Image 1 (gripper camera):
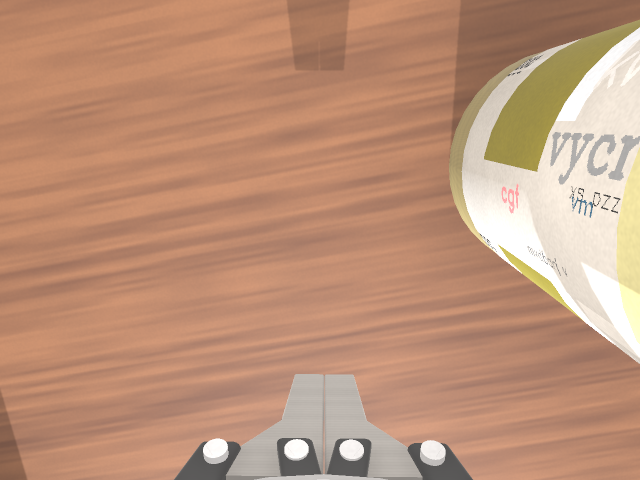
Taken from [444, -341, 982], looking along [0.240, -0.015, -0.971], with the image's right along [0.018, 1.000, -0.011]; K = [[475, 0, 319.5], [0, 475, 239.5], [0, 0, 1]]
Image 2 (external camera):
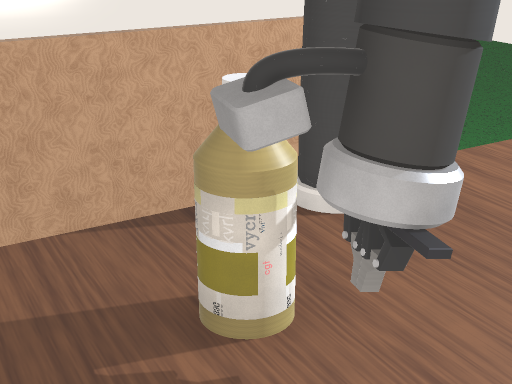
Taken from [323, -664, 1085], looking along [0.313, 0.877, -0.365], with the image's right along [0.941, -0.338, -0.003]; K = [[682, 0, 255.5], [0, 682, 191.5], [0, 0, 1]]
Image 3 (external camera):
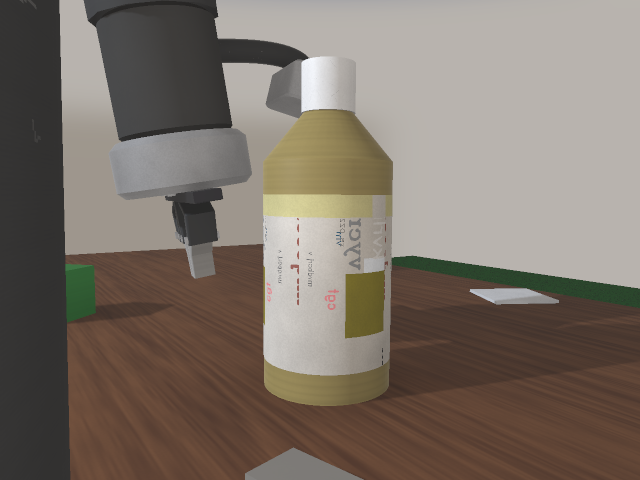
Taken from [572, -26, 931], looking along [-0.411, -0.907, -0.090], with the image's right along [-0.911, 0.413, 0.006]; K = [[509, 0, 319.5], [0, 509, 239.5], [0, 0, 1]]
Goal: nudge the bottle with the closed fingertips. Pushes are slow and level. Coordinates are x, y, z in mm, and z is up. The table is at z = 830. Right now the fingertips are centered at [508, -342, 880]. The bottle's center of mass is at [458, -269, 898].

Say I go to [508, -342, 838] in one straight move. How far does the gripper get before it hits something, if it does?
All the way
